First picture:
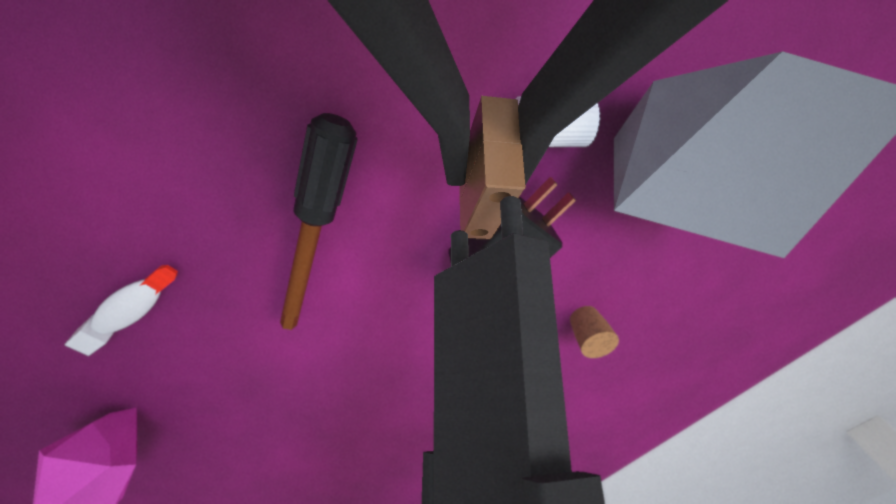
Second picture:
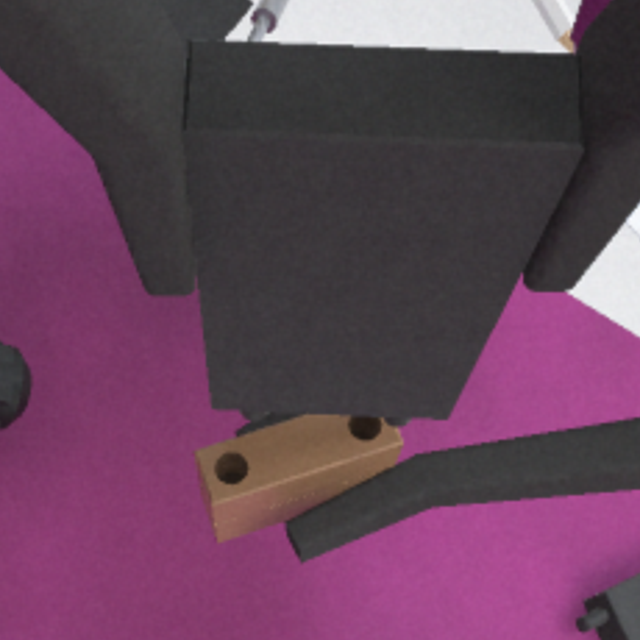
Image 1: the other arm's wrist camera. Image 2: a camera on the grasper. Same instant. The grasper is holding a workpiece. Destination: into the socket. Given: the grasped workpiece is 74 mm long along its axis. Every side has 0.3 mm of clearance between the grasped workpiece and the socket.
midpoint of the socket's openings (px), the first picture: (488, 216)
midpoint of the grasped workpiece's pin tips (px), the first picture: (482, 217)
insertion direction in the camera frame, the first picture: [-0.01, -0.94, 0.33]
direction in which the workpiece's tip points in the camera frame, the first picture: [-0.01, -0.94, 0.33]
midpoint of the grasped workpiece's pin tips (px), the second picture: (325, 411)
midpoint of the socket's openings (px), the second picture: (298, 446)
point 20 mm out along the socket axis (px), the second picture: (304, 397)
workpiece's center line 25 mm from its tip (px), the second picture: (338, 340)
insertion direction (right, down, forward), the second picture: [0.01, 0.25, 0.97]
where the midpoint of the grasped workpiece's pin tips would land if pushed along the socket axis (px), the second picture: (324, 417)
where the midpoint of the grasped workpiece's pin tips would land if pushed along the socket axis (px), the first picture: (481, 207)
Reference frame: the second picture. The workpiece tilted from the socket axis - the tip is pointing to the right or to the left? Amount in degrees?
0°
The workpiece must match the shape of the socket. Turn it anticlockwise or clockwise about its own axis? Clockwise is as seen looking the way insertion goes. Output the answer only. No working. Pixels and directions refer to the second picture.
anticlockwise
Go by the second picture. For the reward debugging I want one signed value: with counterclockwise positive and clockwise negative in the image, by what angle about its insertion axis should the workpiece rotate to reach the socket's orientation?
21°
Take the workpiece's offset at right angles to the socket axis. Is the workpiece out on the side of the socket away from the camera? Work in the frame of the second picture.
Yes
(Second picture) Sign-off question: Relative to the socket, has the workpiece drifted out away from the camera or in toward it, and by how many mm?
Out away from the camera, 4.9 mm
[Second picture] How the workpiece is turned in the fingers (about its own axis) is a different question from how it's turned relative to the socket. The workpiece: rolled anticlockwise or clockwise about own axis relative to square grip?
clockwise
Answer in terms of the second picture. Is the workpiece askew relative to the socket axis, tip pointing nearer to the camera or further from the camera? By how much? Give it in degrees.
0°
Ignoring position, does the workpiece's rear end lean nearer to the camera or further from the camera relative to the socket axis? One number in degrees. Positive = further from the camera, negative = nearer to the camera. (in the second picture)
0
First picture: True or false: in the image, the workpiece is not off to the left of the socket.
False
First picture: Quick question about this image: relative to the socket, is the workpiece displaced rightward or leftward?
It's displaced leftward.
